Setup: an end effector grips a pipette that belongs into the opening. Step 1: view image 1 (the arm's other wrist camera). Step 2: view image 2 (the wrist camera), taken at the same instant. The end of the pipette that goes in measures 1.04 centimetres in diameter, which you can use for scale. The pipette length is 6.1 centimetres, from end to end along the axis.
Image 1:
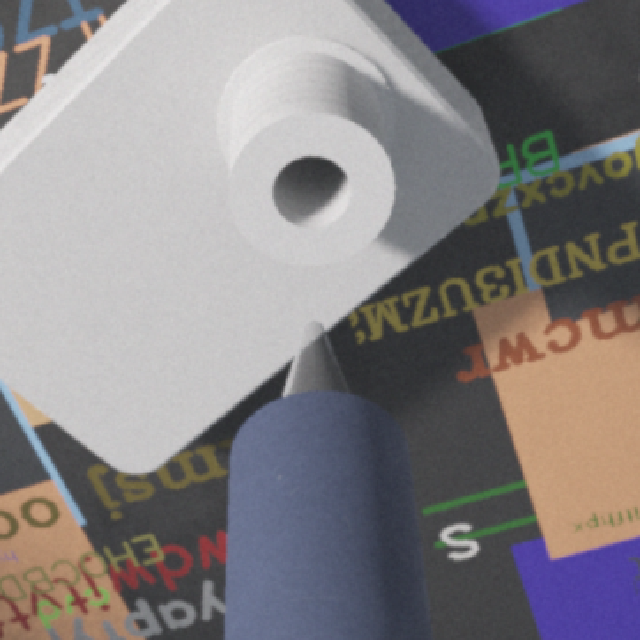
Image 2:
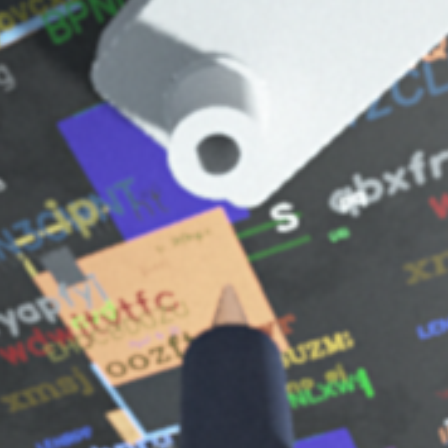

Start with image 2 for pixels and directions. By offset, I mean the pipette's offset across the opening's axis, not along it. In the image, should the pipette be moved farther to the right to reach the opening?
No
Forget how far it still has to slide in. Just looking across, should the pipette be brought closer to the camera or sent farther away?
closer
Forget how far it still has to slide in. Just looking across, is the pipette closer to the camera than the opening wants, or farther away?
farther away
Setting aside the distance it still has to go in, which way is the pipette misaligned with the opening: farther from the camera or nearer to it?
Farther
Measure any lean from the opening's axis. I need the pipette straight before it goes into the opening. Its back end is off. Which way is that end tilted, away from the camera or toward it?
Toward the camera.
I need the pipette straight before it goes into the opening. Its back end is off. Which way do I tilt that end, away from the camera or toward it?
Away from the camera.
